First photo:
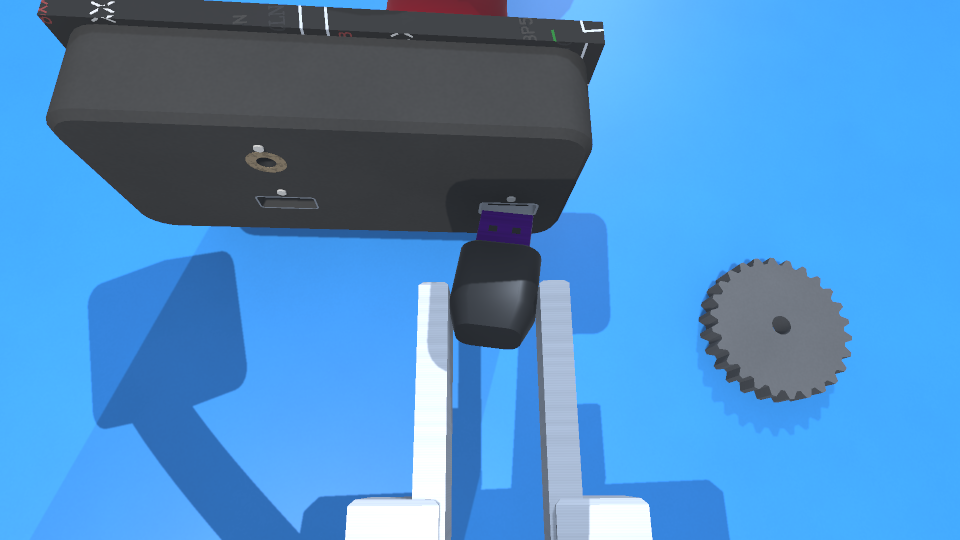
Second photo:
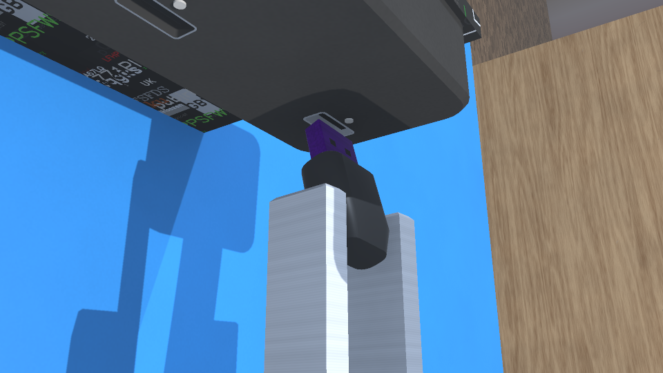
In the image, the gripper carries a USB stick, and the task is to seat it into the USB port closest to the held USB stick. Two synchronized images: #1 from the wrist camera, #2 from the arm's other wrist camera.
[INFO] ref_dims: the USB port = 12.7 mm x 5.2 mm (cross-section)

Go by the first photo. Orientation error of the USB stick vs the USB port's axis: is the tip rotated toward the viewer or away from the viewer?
away

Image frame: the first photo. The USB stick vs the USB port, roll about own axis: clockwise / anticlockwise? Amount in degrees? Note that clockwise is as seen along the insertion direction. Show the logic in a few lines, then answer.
Across its tip, its midline runs from [481, 216] to [532, 221]
Matched to the USB port, that would run from [482, 214] to [532, 223]
So it's rolled about 6° anticlockwise
So: anticlockwise, 6°

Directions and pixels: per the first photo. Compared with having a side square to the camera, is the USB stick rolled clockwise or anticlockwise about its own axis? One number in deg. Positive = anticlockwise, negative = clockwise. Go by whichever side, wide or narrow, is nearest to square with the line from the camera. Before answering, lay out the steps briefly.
Across its tip, its midline runs from [481, 216] to [532, 221]
Square to the camera, that would run from [482, 214] to [532, 222]
So it's rolled about 5° anticlockwise
So: +5

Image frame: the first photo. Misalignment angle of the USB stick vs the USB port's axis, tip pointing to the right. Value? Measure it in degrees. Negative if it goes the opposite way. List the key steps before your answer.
Tip at [507, 218]
30 mm back along its center line: [489, 323]
If it were straight, that would be at [510, 345]
The difference has a component of 19.2 px to the left
At about 4.79 px/mm, that's 19.2 / 4.79 = 4.0 mm
Its tail end leans asin(4.0 / 30) = 8° that way, so its tip points to the right
So: +8
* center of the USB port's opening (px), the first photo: [508, 209]
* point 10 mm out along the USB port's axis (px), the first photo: [509, 248]
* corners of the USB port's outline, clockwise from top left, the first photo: [482, 203], [536, 204], [533, 214], [480, 213]
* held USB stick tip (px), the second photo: [328, 135]
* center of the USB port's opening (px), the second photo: [329, 125]
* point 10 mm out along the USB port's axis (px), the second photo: [329, 165]
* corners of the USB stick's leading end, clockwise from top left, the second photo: [304, 129], [318, 117], [352, 141], [338, 151]
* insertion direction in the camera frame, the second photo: [-0.01, -0.94, 0.34]
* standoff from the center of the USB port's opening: 2.5 mm
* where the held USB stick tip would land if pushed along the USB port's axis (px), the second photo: [328, 125]
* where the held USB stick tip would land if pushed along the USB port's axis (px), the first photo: [507, 209]
